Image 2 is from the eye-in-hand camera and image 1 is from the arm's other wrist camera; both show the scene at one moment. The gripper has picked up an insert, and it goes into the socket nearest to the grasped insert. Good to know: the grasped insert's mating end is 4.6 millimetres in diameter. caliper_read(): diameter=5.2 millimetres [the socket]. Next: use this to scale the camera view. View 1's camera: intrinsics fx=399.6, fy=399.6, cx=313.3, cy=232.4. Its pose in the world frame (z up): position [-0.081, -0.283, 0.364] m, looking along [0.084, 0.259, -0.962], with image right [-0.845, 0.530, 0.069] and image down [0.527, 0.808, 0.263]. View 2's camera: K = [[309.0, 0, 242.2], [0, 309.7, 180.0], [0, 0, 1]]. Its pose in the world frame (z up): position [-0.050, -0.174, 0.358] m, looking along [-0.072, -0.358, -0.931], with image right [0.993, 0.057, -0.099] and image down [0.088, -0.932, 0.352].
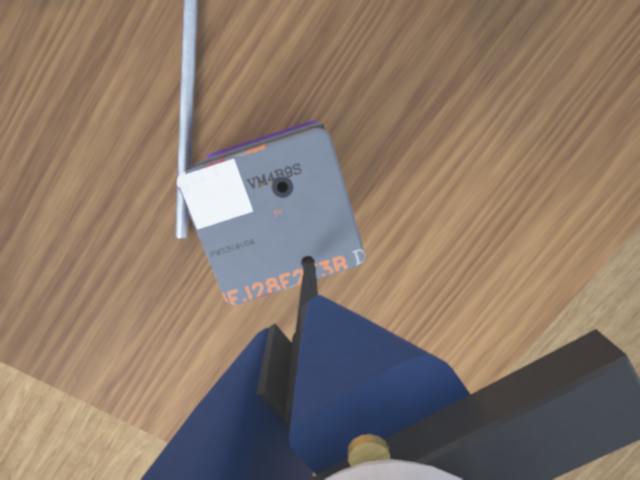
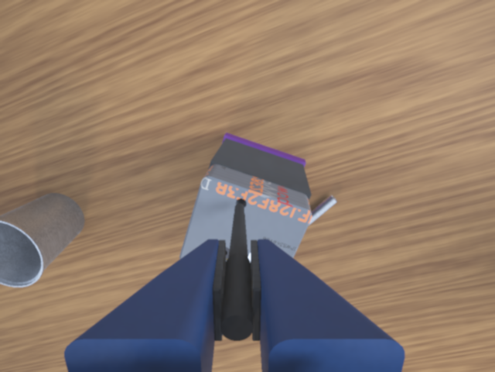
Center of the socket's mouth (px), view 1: [308, 262]
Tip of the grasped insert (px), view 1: [309, 267]
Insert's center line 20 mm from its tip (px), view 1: [308, 294]
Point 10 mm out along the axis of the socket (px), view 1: [309, 272]
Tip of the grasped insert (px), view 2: [239, 207]
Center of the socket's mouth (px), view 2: [240, 203]
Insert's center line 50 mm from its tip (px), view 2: [237, 275]
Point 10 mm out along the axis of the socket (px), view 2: [238, 213]
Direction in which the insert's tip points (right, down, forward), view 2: [0.00, -0.33, 0.94]
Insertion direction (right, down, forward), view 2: [0.10, -0.35, 0.93]
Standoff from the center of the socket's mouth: 5.1 mm
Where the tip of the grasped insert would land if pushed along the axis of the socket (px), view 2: [240, 203]
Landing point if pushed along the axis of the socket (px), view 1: [308, 262]
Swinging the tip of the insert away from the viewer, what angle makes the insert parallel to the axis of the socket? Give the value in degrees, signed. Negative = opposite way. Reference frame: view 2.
-2
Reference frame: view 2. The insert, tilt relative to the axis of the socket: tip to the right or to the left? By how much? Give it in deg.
Left, 5 degrees
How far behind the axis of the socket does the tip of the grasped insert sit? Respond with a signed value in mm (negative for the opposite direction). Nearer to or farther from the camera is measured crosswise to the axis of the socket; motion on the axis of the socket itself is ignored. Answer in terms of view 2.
-0.2
